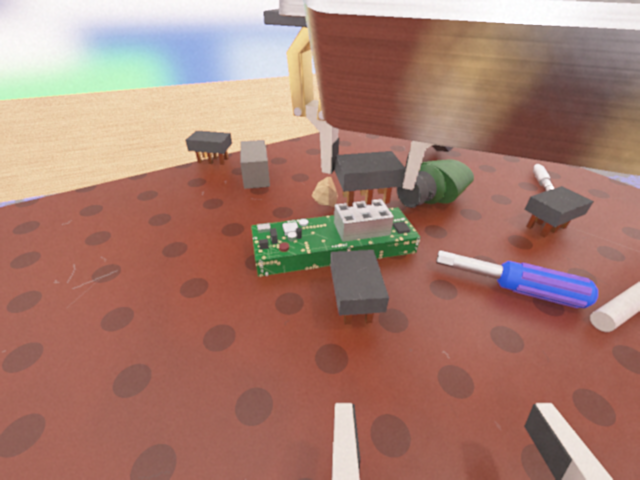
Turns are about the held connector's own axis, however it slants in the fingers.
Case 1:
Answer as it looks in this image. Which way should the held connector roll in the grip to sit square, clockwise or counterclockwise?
Clockwise

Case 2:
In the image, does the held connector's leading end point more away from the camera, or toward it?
Away
